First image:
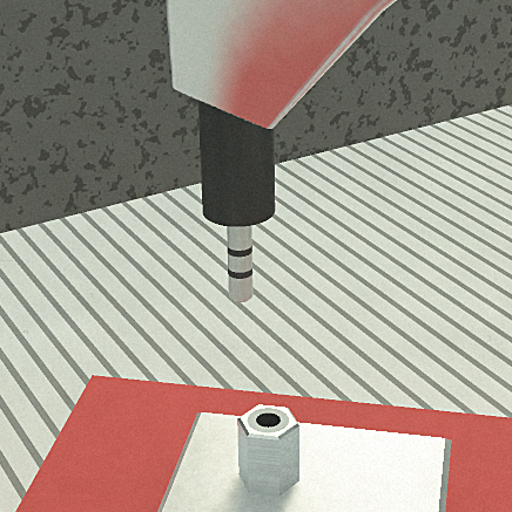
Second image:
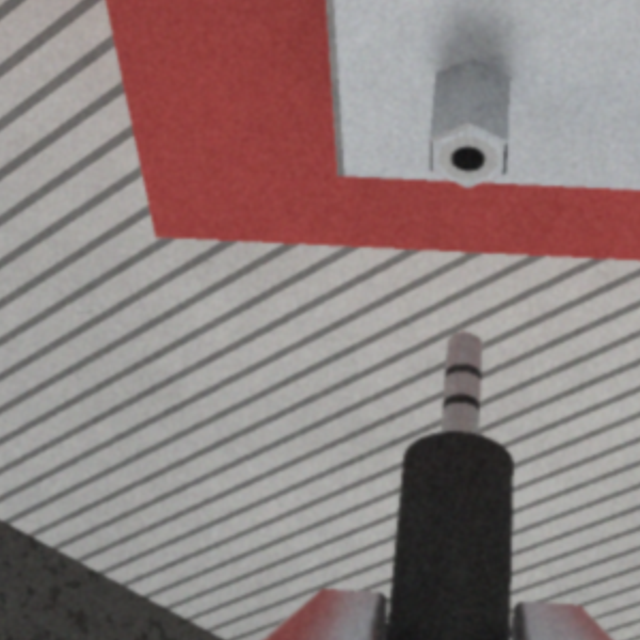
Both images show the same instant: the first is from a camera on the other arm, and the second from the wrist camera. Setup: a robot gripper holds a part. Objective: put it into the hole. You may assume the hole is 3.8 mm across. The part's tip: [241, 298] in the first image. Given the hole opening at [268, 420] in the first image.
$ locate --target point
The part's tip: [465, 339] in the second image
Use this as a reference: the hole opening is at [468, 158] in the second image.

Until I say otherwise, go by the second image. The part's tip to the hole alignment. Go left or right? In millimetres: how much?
0.8 mm left

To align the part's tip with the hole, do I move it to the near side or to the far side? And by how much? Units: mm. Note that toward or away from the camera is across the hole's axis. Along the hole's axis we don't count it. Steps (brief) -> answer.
The second image: tip at [465, 339], hole at [468, 158]
The first image: tip at [241, 298], hole at [268, 420]
Let g be the gap along the axis, d the offset away from the second image's camera, and s the offset to the right in the second image
s ≈ 0.8 mm
In the second image it looks 17.7 mm out along the axis: 0.69 g + 0.72 d = 17.7
In the first image it looks -3.7 mm across the axis (right is positive): -0.98 d - 0.21 s = -3.7
Solving: g = 21.9 mm, d = 3.6 mm
Answer: 3.6 mm to the near side

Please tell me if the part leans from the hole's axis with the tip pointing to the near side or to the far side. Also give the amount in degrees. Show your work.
If it were straight, the part would be seen about 52° from end-on
It's seen about 52° from end-on
Its back end leans 52 - 52 = 0°
Answer: 0°
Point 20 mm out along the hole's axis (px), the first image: [266, 308]
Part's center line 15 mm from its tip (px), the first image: [238, 204]
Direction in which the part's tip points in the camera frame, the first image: [0.05, 0.86, 0.51]
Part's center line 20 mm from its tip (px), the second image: [454, 522]
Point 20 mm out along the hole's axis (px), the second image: [459, 301]
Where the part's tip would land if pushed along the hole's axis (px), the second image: [473, 182]
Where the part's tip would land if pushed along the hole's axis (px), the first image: [244, 420]
